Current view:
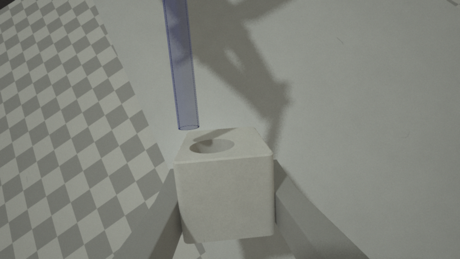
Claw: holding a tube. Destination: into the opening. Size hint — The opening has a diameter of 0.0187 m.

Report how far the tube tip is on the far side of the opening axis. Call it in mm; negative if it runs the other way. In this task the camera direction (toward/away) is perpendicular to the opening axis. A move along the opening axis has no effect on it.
5.1

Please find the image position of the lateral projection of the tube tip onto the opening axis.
(210, 128)

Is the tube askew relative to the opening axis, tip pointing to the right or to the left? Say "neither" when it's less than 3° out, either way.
neither

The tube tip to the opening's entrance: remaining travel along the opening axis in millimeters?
7.4 mm

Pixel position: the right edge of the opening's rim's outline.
(234, 142)

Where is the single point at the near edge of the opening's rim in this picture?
(214, 152)

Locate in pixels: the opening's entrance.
(212, 145)

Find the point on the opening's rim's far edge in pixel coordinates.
(210, 139)

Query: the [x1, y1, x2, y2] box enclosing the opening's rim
[189, 139, 234, 153]

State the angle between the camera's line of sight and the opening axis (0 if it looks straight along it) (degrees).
72.4°

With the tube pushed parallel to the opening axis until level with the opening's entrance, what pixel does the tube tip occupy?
(190, 144)

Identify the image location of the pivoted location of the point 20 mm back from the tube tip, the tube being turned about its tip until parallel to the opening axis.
(183, 79)

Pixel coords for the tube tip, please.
(188, 127)
